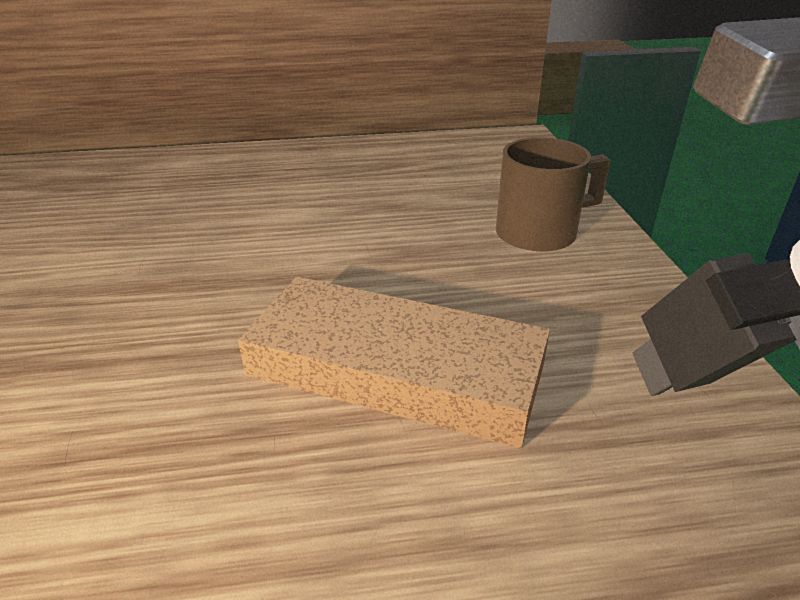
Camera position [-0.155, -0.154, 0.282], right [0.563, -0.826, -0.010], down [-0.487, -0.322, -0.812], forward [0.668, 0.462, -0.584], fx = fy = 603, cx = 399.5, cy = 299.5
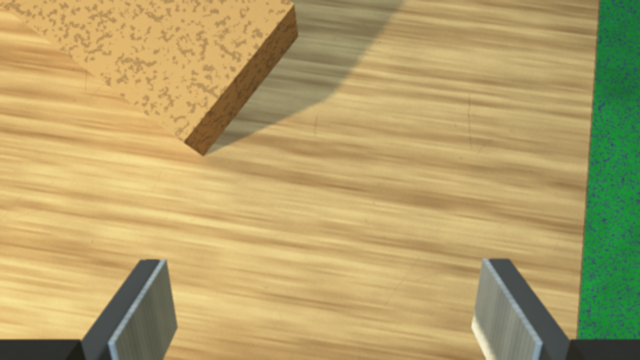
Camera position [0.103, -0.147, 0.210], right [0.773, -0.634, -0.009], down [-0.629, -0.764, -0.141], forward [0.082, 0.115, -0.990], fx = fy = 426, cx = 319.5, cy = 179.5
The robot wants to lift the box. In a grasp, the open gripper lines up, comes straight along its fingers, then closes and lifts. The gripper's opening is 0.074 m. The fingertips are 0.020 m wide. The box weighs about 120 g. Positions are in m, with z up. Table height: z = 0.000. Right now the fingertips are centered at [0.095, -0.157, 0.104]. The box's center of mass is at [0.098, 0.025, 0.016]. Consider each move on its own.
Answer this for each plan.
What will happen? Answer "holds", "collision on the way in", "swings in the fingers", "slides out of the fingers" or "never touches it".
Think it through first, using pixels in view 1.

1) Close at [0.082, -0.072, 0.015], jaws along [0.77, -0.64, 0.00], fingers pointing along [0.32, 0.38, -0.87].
Open fingertips: [456, 442] and [573, 415]
Their height above the table: 0.015 m
Way in: clear.
The fingers overlap it by 0.015 m from their tips.
They meet a corner or a slope.
That's too steep for friction to hold.
Answer: slides out of the fingers

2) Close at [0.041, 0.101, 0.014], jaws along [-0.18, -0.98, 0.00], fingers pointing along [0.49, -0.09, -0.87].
Open fingertips: [224, 335] and [287, 386]
Their height above the table: 0.014 m
Way in: clear.
The fingers overlap it by 0.017 m from their tips.
They meet a corner or a slope.
That's too steep for friction to hold.
Answer: slides out of the fingers
